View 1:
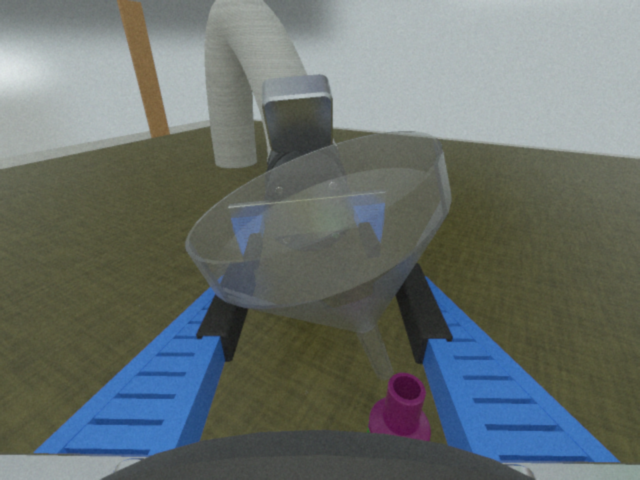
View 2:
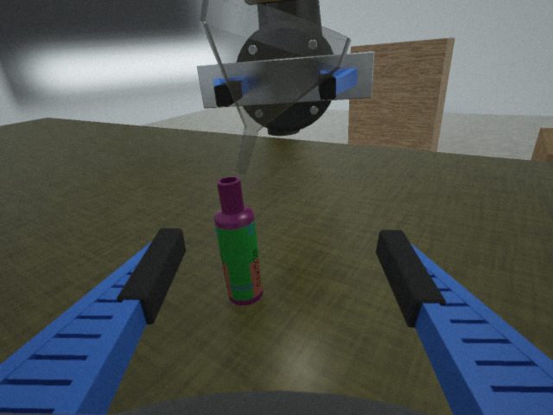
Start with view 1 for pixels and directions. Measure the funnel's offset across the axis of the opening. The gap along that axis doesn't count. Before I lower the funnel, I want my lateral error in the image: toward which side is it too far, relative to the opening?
The left.
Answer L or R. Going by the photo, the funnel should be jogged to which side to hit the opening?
R
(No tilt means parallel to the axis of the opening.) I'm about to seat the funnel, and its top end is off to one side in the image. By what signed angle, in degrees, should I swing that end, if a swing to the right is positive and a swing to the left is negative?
20°
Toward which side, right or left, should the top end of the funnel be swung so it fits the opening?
right
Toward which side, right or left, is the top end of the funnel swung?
left
